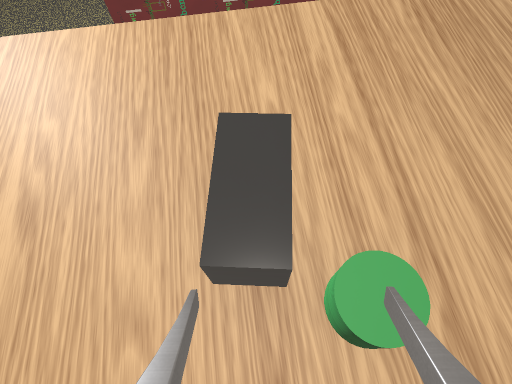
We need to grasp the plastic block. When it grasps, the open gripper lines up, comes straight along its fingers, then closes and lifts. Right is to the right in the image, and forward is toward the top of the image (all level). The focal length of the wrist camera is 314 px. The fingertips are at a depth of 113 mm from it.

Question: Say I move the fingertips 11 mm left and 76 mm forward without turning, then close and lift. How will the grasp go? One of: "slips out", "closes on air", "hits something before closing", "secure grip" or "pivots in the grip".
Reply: closes on air
